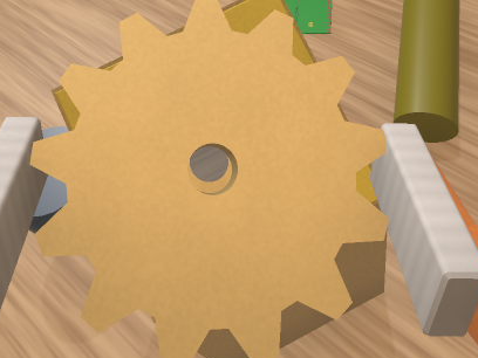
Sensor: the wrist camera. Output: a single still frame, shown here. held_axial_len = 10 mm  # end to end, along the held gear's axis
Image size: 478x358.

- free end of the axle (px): (209, 162)
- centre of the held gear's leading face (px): (209, 169)
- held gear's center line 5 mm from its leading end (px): (211, 169)
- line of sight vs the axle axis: 4°
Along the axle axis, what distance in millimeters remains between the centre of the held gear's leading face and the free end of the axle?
Can't tell exactly when looking along the axis: about 2 to 13 mm. A look from the side would help.
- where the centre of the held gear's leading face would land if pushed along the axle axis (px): (209, 165)
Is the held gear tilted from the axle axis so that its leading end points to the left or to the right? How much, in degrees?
left, 2°
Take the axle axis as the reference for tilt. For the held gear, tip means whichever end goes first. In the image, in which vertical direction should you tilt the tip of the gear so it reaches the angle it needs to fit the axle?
Up
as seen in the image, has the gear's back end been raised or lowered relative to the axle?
it's been raised.
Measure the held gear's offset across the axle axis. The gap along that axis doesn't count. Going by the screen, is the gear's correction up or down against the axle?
The correction is up on the screen.
